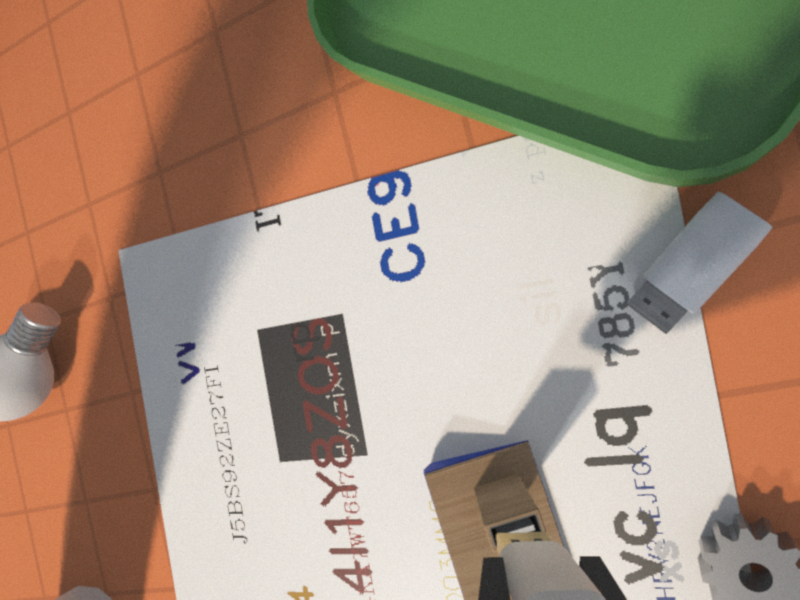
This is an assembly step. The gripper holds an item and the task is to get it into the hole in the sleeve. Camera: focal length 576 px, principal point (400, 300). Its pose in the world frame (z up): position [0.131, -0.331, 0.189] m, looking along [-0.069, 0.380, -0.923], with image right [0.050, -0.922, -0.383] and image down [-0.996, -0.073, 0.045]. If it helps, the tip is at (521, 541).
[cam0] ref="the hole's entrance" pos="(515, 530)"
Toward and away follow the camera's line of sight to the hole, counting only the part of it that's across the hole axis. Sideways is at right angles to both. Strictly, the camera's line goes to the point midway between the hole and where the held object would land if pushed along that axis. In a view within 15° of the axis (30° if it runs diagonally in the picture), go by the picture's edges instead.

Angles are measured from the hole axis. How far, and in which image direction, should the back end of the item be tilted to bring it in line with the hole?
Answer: 3.2° to the left
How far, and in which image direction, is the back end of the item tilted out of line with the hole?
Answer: 3.2° to the right
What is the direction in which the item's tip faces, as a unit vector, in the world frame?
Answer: [-0.14, 0.38, -0.92]
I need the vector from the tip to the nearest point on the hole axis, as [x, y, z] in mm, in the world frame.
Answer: [-1.0, -0.3, 0.1]
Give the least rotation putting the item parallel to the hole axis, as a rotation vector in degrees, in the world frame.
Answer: [-3, 0, 0]
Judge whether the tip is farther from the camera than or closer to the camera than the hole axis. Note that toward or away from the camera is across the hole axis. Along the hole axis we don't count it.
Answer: Closer
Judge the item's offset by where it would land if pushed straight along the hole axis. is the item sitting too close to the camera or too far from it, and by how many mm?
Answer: too close to the camera, 1.1 mm
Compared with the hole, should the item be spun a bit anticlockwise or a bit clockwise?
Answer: anticlockwise
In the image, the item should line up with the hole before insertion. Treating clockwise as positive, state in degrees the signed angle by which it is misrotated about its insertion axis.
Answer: +16.2°
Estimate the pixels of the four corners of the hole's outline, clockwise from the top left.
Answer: (490, 528), (535, 514), (541, 532), (496, 546)
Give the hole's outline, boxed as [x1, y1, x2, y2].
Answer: [490, 514, 541, 546]
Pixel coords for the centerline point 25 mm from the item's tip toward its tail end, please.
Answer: (548, 586)
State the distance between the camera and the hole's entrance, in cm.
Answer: 16.4 cm
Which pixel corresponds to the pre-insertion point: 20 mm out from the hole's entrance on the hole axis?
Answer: (528, 560)
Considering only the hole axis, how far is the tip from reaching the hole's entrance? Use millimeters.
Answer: 11.3 mm
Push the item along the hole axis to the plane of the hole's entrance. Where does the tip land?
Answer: (515, 526)
